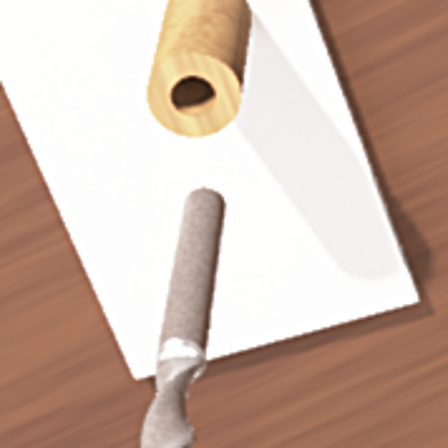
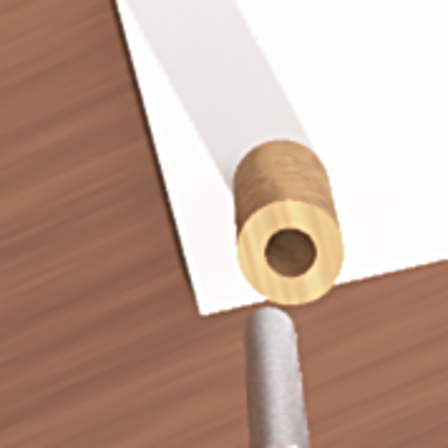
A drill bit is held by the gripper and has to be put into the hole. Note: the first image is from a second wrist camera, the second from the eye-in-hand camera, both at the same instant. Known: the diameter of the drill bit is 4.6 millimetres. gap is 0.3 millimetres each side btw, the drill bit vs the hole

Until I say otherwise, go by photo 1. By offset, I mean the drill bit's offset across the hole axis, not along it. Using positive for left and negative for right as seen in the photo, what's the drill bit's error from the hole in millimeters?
-3.2 mm

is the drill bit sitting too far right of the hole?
yes

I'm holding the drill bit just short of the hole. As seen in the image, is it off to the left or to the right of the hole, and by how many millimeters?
To the right, 3.2 mm
